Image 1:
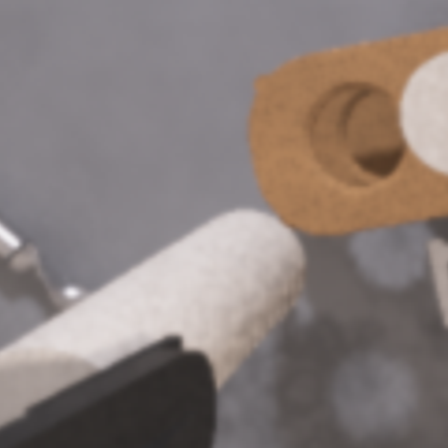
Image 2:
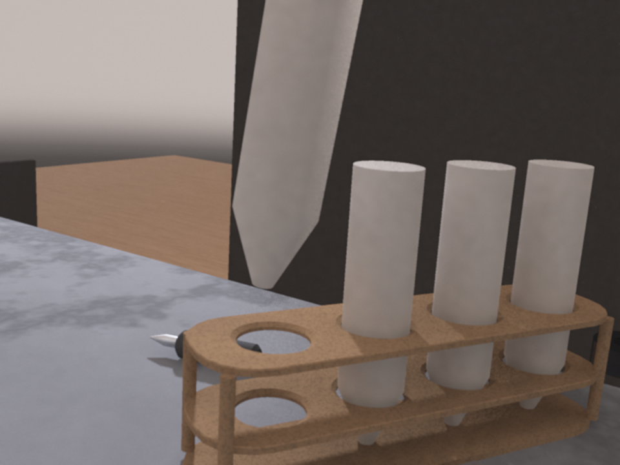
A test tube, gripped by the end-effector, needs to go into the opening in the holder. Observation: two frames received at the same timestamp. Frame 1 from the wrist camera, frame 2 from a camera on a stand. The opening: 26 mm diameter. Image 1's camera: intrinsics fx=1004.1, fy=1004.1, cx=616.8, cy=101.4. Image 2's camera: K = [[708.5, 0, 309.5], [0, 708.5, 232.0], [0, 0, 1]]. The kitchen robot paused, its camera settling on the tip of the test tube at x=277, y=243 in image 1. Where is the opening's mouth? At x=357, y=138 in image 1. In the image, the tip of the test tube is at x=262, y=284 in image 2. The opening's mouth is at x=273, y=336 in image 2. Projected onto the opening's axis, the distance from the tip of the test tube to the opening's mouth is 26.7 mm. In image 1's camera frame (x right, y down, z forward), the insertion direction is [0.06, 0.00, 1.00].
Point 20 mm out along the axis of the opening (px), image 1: x=331, y=141
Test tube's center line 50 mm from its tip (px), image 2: x=292, y=120
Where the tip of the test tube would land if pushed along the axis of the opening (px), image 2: x=258, y=367
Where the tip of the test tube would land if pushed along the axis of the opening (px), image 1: x=318, y=228
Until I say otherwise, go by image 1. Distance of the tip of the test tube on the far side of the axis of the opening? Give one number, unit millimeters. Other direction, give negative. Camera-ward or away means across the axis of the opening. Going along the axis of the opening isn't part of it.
16.0
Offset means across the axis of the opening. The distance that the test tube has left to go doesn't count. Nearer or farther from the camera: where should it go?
nearer
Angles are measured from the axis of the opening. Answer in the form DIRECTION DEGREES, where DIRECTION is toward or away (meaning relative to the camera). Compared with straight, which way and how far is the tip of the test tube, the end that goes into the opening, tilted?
away 4
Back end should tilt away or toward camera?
away
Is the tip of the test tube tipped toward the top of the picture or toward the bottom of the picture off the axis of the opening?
Up
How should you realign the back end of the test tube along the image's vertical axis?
Tilt it up
